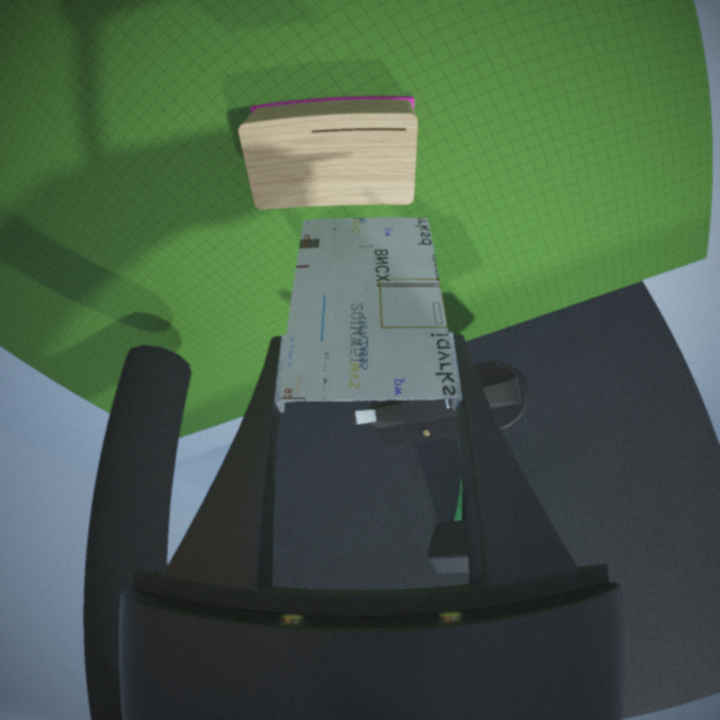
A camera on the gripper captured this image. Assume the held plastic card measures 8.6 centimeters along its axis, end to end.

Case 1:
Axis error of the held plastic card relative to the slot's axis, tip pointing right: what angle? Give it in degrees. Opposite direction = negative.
-2
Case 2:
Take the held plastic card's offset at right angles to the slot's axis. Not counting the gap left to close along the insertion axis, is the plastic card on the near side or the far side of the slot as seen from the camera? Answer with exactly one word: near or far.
far
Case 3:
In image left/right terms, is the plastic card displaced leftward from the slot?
No
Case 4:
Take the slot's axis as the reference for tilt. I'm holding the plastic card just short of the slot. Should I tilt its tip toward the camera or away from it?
Away from the camera.
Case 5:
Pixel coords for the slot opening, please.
[358, 129]
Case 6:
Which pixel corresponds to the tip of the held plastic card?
[365, 218]
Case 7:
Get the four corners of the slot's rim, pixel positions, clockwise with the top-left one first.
[312, 130], [404, 128], [404, 130], [312, 133]
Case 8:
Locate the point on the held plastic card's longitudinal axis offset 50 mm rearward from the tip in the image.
[366, 305]
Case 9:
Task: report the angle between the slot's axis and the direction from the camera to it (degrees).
19 deg
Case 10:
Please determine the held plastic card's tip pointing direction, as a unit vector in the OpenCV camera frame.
[-0.01, -0.87, 0.49]
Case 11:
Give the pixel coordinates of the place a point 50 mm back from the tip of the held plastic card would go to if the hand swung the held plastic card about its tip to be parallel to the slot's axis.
[363, 296]
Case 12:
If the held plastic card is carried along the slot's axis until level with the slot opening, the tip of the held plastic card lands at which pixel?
[367, 152]
